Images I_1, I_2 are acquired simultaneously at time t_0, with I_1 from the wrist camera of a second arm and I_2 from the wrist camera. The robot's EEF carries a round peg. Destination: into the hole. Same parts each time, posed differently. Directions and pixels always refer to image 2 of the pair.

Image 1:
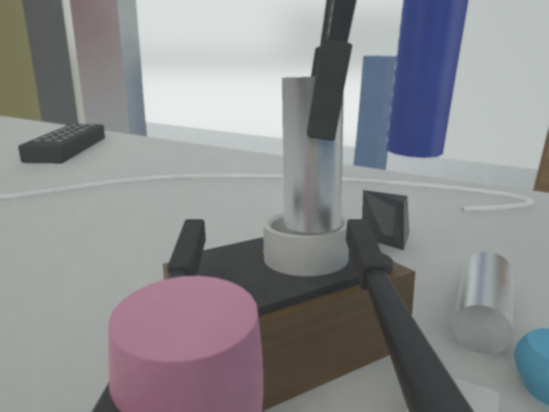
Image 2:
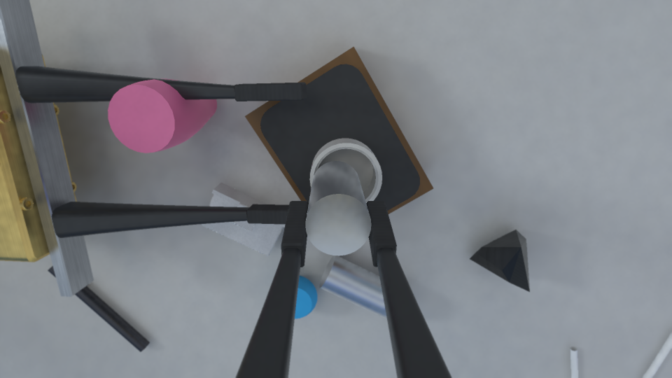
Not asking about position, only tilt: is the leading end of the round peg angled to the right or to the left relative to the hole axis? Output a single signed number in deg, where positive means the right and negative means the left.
0

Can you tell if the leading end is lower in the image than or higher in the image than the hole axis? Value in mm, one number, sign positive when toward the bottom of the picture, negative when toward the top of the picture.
2

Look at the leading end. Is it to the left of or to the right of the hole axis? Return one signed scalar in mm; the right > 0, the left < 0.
-4

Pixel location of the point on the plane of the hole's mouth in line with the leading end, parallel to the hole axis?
[336, 183]

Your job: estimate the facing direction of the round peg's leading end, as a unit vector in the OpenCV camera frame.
[-0.01, -0.27, 0.96]

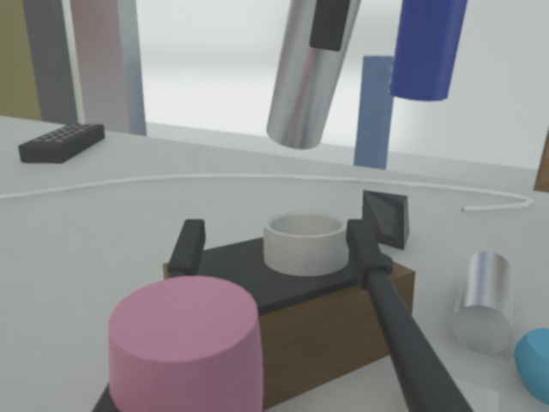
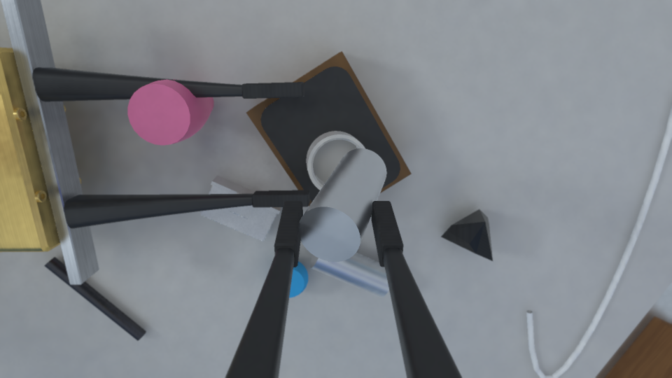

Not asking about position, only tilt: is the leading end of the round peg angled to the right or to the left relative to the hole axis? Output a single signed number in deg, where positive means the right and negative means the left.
22

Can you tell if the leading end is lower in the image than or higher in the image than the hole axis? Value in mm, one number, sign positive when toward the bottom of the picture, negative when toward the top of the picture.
-4

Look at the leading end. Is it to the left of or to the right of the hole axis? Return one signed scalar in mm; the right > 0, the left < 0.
5

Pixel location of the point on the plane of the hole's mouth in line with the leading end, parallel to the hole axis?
[350, 157]

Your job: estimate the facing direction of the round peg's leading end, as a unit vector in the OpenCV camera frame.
[0.27, -0.44, 0.86]

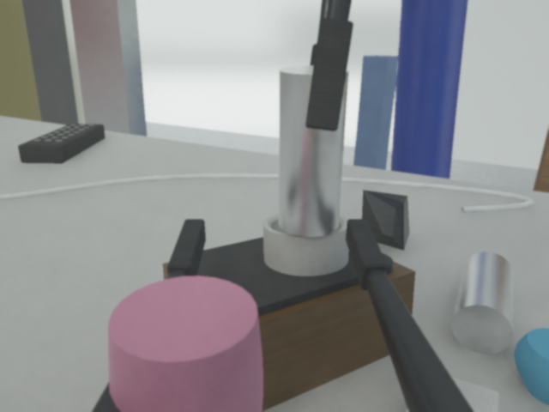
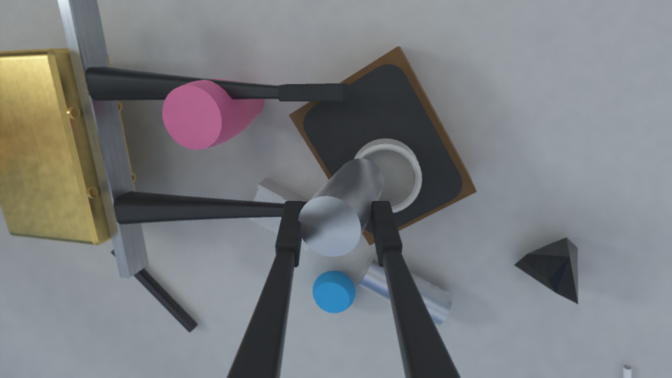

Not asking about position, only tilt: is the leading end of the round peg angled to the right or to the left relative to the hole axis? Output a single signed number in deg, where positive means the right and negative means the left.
8

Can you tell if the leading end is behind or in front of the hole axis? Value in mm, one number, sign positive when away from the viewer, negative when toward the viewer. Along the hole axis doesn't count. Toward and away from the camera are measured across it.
1

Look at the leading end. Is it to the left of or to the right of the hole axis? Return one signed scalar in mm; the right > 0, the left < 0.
-9

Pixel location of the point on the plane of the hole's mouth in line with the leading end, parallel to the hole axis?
[360, 179]

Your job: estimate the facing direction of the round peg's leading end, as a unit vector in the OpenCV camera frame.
[0.25, -0.30, 0.92]

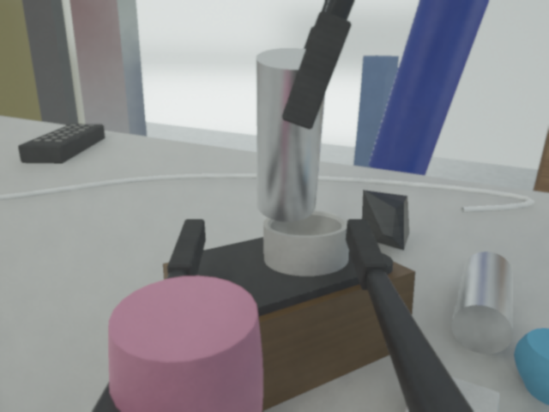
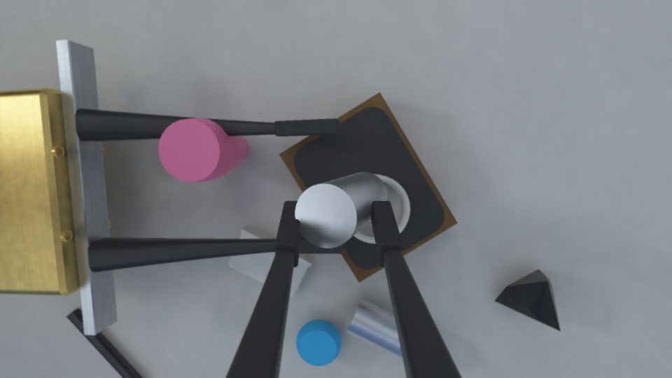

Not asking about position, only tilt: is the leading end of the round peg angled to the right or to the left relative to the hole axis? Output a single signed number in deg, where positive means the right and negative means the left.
19

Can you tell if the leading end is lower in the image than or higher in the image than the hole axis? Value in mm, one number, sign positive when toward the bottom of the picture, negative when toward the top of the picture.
-6

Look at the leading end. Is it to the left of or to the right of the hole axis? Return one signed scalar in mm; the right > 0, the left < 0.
-5

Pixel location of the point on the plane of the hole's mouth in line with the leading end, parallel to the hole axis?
[362, 193]

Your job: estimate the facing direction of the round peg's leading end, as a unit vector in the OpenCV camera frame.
[0.31, -0.11, 0.94]

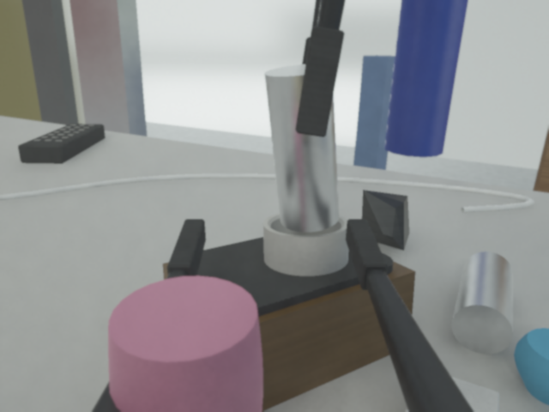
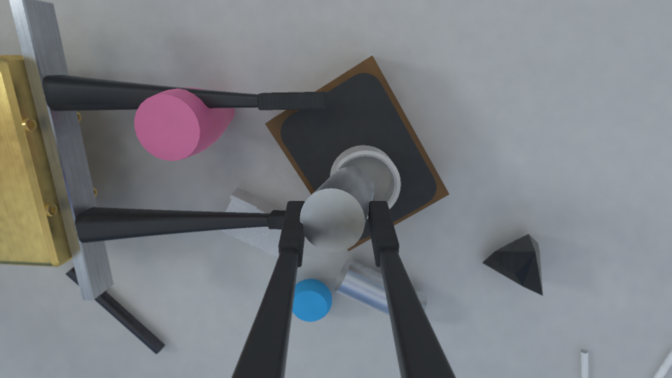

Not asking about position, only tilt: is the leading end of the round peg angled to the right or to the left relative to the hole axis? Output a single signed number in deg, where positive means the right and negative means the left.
8

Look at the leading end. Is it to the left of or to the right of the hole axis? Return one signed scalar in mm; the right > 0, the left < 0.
-6

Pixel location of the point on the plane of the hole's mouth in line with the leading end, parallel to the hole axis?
[350, 187]

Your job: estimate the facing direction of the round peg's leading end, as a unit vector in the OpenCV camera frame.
[0.15, -0.19, 0.97]

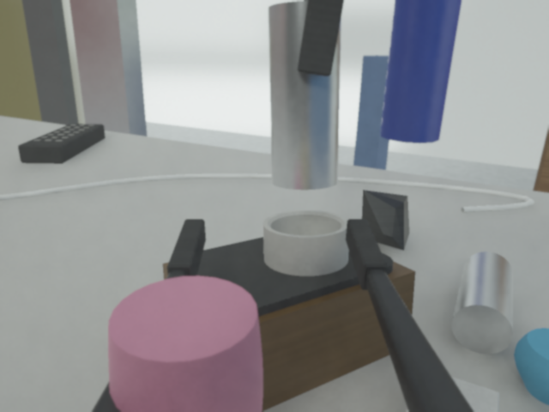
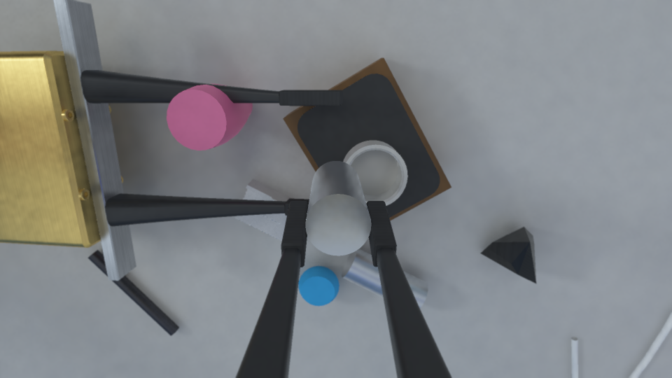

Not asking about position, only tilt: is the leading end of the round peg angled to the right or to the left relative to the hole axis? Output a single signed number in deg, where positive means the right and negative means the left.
0

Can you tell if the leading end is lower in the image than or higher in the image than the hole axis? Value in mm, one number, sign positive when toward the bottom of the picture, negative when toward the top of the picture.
-2

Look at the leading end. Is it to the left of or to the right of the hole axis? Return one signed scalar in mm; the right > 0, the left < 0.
-17

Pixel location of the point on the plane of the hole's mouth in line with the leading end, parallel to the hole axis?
[335, 173]

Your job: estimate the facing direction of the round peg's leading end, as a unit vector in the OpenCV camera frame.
[-0.01, -0.27, 0.96]
